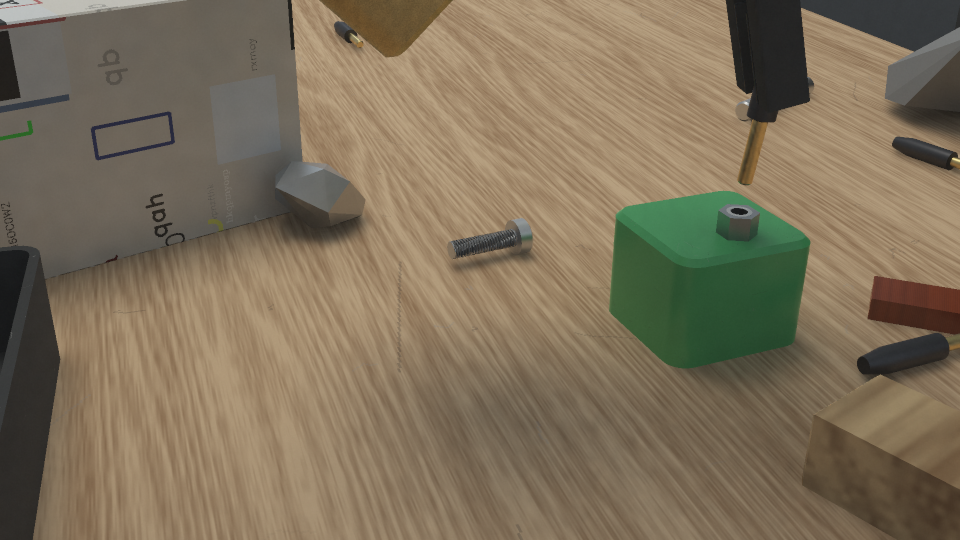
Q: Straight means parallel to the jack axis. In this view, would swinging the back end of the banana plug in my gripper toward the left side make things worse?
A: No
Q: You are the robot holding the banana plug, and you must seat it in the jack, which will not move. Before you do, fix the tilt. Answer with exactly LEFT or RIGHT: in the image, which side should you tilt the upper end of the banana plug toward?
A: LEFT
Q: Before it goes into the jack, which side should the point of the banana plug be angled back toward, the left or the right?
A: It should be angled back toward the right.
